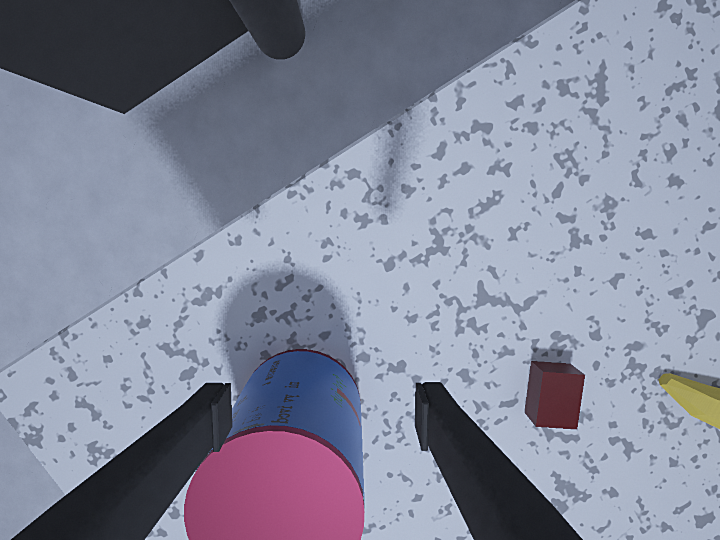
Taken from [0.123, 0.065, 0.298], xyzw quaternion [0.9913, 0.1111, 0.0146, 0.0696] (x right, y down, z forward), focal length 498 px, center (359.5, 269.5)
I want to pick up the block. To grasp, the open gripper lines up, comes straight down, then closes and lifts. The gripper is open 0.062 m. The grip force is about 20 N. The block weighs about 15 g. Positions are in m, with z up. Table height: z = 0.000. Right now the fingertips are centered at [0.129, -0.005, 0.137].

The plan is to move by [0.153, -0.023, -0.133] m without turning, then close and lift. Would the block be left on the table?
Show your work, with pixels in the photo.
Open fingertips: [519, 401] and [618, 401]
Their height above the table: 0.004 m
Way in: clear.
The fingers overlap it by 0.016 m from their tips.
Width at the pads: 0.025 m
Once gripped, the pads press on it head-on.
Weight: about 15 g
Center of mass: [553, 394], 0.007 m horizontally from the middle of where it's gripped
The pads can hold that.
Answer: No

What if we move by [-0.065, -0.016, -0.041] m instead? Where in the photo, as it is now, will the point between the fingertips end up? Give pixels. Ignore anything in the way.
[169, 367]

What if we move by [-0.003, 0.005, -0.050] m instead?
[325, 344]
